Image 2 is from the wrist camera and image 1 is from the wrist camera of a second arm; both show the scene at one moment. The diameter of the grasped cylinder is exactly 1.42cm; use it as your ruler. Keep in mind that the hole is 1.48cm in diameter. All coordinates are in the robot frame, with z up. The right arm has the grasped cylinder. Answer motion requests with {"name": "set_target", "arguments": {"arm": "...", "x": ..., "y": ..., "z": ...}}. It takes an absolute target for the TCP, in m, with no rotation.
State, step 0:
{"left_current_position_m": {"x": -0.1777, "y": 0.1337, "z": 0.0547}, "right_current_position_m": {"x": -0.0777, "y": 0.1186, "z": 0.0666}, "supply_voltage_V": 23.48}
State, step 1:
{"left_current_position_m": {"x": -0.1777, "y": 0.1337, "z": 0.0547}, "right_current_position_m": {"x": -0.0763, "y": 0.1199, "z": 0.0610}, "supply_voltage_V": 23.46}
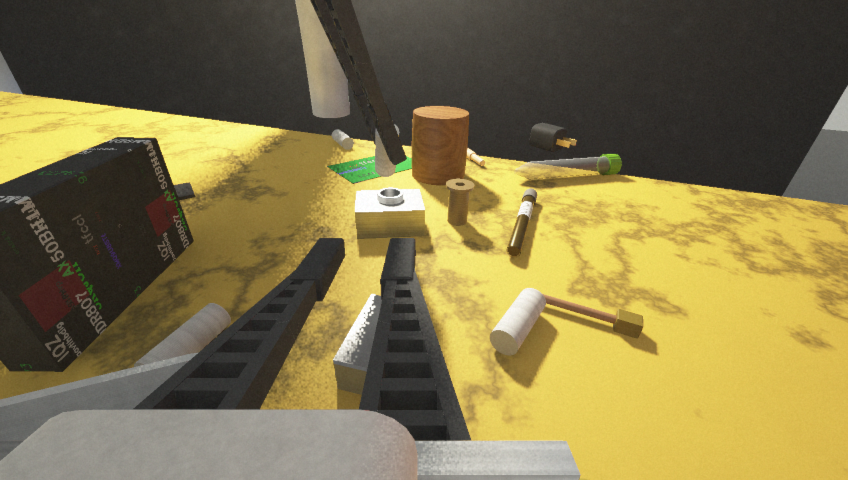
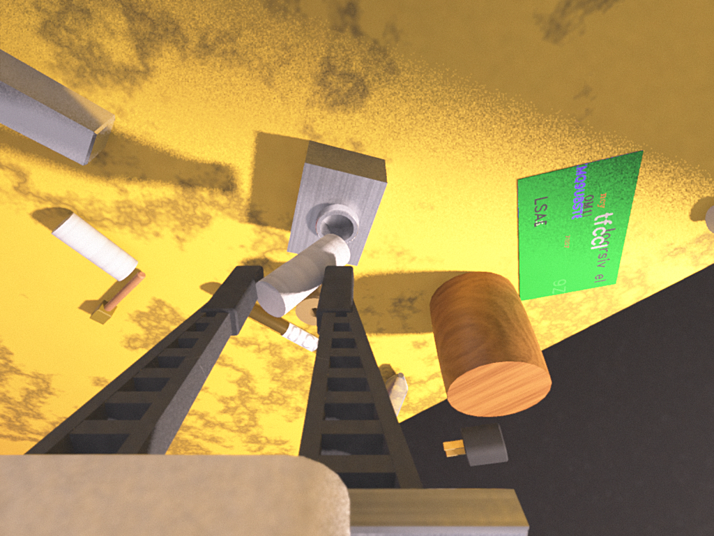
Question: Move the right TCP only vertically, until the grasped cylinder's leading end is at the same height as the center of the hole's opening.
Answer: {"name": "set_target", "arguments": {"arm": "right", "x": -0.0763, "y": 0.1199, "z": 0.0424}}
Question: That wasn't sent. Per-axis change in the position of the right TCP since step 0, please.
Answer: {"x": 0.0014, "y": 0.0013, "z": -0.0056}
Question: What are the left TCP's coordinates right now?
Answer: {"x": -0.1777, "y": 0.1337, "z": 0.0547}
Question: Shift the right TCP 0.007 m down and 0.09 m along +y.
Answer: {"name": "set_target", "arguments": {"arm": "right", "x": -0.0763, "y": 0.2099, "z": 0.0540}}
